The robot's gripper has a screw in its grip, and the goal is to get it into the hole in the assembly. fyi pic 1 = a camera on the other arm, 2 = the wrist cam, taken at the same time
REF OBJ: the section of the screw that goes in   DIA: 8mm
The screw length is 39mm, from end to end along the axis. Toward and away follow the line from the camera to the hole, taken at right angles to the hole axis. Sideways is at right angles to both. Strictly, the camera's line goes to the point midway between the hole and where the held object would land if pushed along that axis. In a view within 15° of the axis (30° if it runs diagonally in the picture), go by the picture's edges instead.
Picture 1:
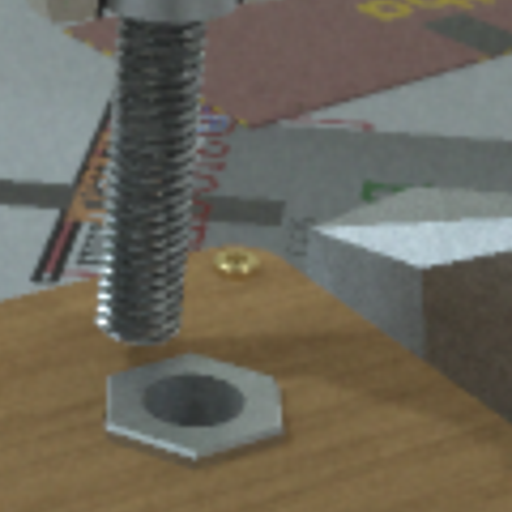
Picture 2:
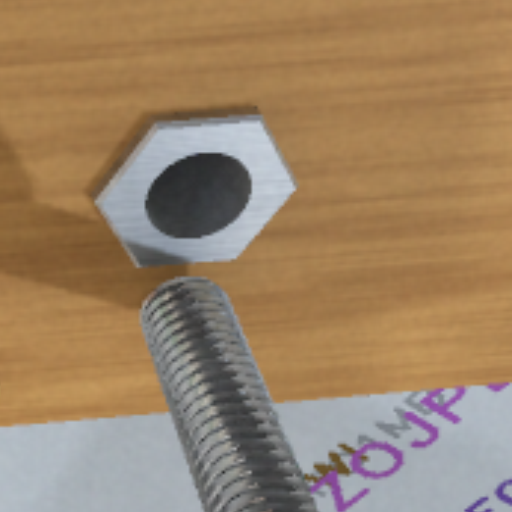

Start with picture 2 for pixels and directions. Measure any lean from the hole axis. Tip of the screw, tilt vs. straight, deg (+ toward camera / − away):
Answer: -2°
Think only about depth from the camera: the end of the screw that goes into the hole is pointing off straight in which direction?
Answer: Away from the camera
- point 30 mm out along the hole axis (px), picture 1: (201, 83)
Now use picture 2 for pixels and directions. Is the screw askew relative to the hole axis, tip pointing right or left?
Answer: right
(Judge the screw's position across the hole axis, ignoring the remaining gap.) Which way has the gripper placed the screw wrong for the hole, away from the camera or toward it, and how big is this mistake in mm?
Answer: Away from the camera, 9.4 mm.
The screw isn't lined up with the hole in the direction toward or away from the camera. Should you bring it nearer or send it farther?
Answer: Nearer
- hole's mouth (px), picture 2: (198, 196)
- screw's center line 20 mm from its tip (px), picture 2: (248, 480)
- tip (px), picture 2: (182, 308)
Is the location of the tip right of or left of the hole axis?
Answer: left
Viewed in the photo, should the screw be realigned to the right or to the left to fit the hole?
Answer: Right
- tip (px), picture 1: (138, 327)
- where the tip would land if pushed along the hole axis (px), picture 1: (138, 344)
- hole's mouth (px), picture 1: (193, 400)
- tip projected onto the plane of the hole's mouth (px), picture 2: (176, 295)
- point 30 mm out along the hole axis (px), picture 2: (344, 458)
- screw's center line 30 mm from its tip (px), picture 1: (162, 17)
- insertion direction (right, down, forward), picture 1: [0.02, 0.90, 0.44]
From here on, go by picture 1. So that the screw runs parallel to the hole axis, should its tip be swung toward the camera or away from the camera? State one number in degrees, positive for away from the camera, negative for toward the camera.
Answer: +2
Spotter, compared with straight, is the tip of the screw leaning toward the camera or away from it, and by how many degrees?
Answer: Toward the camera, 2°
